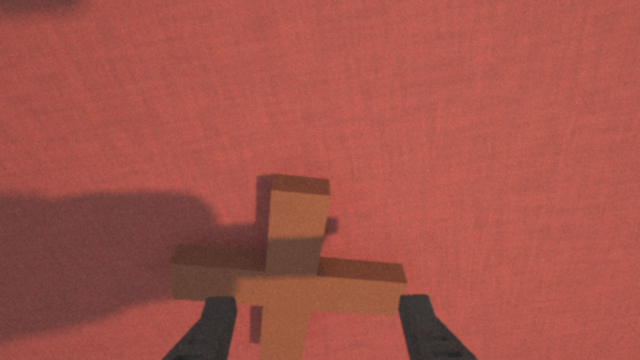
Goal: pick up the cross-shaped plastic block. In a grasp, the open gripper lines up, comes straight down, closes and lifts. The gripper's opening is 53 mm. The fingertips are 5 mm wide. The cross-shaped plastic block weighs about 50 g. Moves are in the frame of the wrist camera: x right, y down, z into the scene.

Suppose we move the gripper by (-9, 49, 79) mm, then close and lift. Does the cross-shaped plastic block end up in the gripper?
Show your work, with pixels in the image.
Open fingertips: (253, 344) and (350, 343)
Their height above the table: 7 mm
Way in: clear.
The fingers overlap it by 6 mm from their tips.
Width at the pads: 22 mm
Once gripped, the pads press on it head-on.
Weight: about 50 g
Center of mass: (289, 281), 48 mm horizontally from the middle of where it's gripped
The pads can hold that.
Answer: Yes.

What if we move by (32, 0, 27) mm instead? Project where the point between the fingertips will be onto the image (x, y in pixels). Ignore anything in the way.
(397, 280)

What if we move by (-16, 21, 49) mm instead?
(283, 313)

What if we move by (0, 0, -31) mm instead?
(317, 345)
